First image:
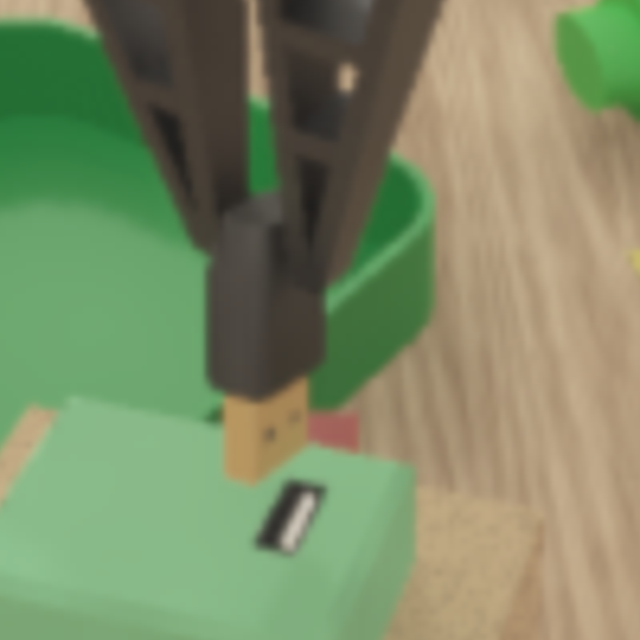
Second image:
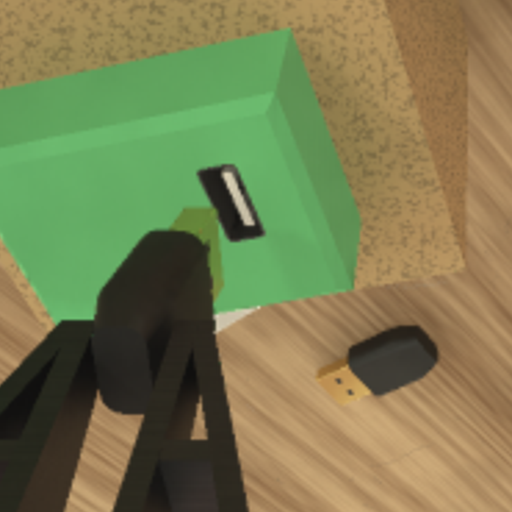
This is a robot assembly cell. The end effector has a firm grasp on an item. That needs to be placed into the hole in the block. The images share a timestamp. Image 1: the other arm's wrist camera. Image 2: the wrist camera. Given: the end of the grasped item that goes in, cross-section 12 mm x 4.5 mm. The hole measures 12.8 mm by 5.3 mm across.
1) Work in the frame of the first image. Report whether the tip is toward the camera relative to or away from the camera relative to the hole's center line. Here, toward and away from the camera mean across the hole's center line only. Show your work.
The first image: tip at (265, 463), hole at (290, 516)
The second image: tip at (204, 246), hole at (231, 203)
Let g be the gap along the axis, d the offset away from the first image's camera, and s the offset to the right in the first image
s ≈ -2.6 mm
In the first image it looks 6.7 mm out along the axis: 0.72 g + 0.69 d = 6.7
In the second image it looks 6.6 mm out along the axis: 0.63 g - 0.46 d - 0.63 s = 6.6
Solving: g = 8.5 mm, d = 0.8 mm
So: Away
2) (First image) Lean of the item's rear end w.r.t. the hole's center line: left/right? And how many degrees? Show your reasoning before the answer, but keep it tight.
Tip at (265, 463)
30 mm back along its center line: (268, 231)
If it were straight, that would be at (250, 264)
The difference has a component of 20.7 px right
At about 8.92 px/mm, that's 20.7 / 8.92 = 2.3 mm
Its rear end leans asin(2.3 / 30) = 4° that way, so its tip points left
So: Right, 4 degrees
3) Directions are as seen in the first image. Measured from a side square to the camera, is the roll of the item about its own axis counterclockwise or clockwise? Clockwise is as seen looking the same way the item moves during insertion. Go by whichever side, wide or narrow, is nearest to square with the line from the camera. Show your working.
Across its tip, its midline runs from (250, 458) to (281, 468)
Square to the camera, that would run from (247, 462) to (284, 463)
So it's rolled about 33° clockwise
So: Clockwise
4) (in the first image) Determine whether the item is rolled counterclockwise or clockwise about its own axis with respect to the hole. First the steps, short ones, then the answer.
Across its tip, its midline runs from (250, 458) to (281, 468)
Matched to the hole, that would run from (248, 459) to (283, 466)
So it's rolled about 13° clockwise
So: Clockwise
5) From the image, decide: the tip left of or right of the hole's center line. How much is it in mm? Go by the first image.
Left, 2.6 mm
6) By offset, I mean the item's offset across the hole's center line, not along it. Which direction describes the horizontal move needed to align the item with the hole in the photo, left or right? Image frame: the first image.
Right
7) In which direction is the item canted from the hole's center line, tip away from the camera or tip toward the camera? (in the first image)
Toward
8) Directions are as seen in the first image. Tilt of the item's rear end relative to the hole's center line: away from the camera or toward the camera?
Away
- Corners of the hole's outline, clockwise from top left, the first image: (287, 478), (327, 487), (293, 555), (253, 546)
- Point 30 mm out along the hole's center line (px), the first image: (277, 327)
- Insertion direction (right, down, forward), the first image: [-0.04, 0.70, 0.71]
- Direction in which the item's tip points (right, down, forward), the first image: [-0.08, 0.85, 0.51]
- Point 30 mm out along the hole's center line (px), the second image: (194, 351)
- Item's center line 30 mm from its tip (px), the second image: (131, 358)
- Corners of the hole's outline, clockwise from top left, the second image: (197, 171), (233, 164), (264, 234), (230, 241)
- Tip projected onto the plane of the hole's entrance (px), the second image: (215, 208)
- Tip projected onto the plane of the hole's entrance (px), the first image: (269, 513)
